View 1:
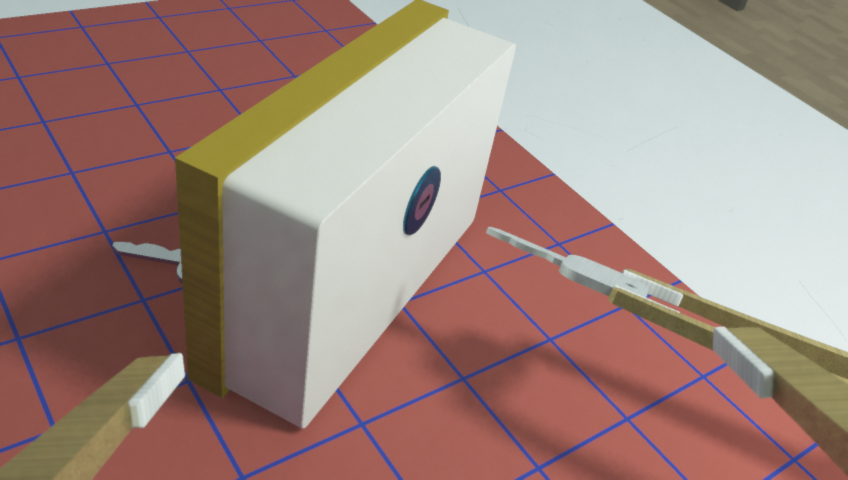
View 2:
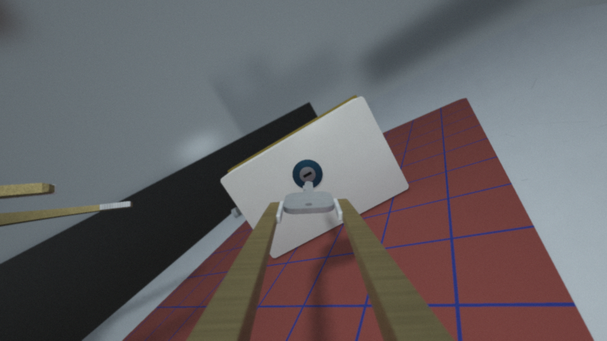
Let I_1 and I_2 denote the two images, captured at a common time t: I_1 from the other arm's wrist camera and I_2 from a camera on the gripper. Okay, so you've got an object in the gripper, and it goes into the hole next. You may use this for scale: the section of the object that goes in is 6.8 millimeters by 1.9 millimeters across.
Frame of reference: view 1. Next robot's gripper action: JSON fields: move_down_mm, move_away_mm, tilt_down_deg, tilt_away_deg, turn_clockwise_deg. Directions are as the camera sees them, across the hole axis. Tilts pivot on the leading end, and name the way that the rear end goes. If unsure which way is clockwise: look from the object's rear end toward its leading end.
{"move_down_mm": -0.1, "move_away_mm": -0.1, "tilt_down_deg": 1, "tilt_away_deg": -1, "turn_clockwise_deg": -27}
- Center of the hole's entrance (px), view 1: (424, 201)
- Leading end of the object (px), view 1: (487, 229)
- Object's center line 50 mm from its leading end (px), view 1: (636, 293)
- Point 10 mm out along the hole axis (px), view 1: (451, 213)
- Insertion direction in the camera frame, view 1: [-0.88, -0.40, 0.26]
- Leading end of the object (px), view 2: (307, 182)
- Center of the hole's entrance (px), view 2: (307, 174)
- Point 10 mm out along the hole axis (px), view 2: (307, 177)
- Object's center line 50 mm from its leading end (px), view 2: (308, 208)
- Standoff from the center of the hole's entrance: 23 mm
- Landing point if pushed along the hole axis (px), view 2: (307, 174)
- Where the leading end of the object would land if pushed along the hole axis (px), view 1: (424, 202)
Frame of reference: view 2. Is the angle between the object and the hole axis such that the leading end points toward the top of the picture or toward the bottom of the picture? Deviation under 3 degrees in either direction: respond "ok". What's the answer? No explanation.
ok
